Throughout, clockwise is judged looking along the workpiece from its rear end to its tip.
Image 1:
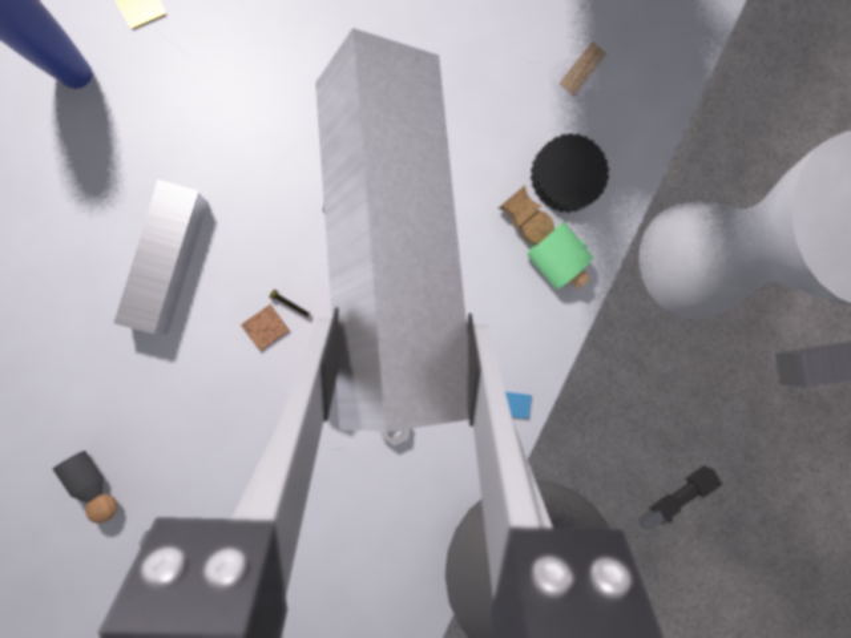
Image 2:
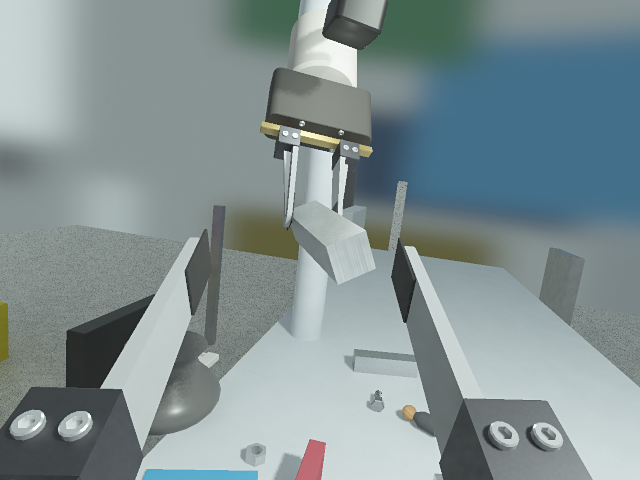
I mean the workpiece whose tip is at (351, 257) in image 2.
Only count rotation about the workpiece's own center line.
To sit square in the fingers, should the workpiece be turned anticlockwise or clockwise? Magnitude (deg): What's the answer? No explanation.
anticlockwise, 30°
